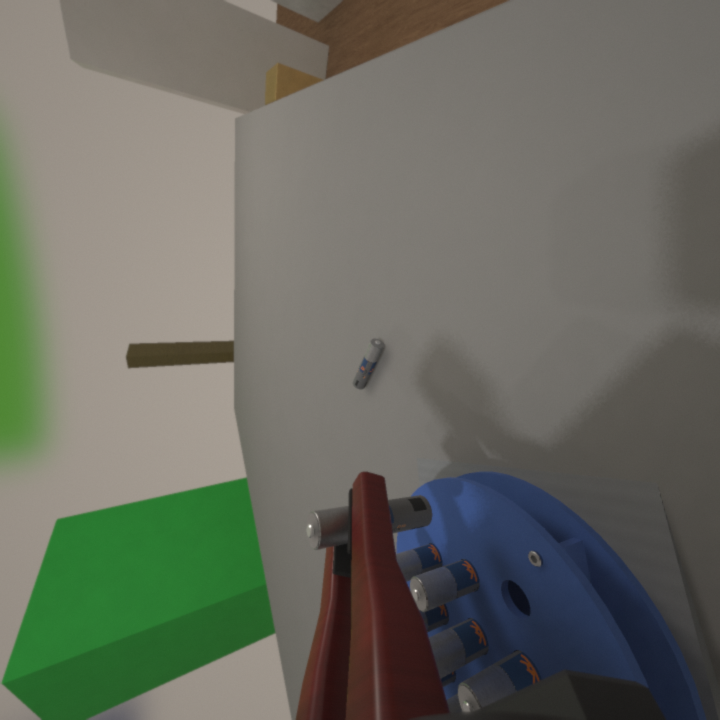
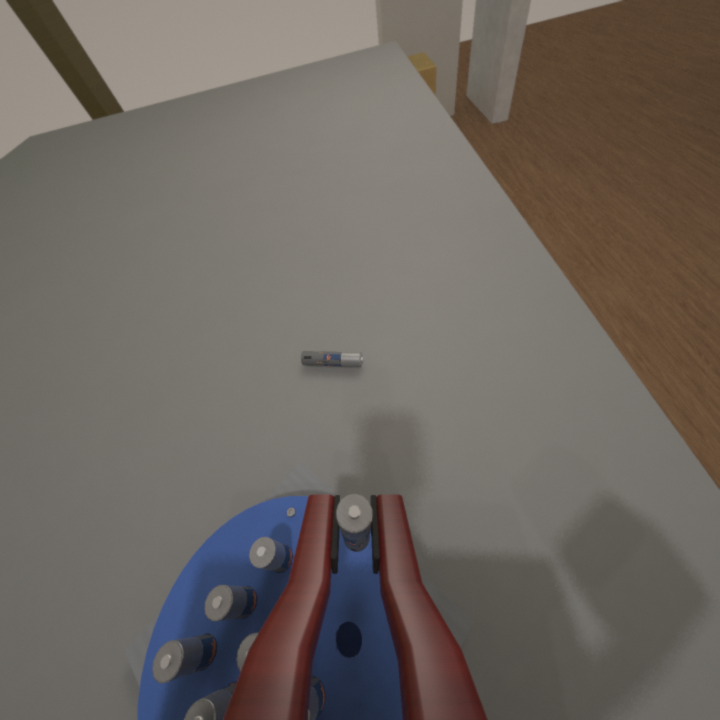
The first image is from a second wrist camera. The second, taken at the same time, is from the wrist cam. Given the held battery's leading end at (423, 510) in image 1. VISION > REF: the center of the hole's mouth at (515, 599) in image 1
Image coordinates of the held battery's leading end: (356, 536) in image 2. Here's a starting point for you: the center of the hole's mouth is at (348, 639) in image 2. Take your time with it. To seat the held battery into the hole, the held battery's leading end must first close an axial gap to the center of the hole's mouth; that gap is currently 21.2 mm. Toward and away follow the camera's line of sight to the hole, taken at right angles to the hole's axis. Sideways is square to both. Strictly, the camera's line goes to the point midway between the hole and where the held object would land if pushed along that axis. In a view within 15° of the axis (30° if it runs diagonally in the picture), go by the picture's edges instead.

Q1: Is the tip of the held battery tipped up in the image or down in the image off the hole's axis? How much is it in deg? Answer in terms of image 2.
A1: 0°
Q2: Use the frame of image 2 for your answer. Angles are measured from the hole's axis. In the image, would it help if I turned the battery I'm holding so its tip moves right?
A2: Yes
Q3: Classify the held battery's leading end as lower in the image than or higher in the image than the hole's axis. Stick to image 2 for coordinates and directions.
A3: Higher
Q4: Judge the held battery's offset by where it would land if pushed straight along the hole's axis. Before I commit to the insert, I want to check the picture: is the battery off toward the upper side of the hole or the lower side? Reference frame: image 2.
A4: It's off toward the upper side in the picture.
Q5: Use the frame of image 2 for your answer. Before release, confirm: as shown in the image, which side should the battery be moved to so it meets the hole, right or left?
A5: Left
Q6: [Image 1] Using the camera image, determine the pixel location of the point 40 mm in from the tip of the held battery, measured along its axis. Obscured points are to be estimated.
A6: (324, 528)
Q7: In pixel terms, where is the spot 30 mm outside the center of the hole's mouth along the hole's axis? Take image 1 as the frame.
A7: (446, 631)
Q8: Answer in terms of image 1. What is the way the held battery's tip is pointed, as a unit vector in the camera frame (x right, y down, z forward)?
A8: [0.87, 0.10, 0.49]
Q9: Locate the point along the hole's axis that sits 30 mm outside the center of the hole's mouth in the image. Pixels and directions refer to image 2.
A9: (335, 649)
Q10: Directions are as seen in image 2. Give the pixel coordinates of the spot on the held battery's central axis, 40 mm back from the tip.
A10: (354, 515)
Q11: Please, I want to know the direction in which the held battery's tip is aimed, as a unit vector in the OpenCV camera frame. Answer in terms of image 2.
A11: [0.02, 0.61, 0.79]
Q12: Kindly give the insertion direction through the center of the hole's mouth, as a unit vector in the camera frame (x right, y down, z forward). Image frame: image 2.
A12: [0.12, 0.61, 0.78]
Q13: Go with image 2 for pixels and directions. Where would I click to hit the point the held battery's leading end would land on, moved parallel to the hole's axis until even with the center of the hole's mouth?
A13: (361, 544)
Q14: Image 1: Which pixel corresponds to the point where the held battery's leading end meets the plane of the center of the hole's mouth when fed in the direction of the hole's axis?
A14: (465, 500)
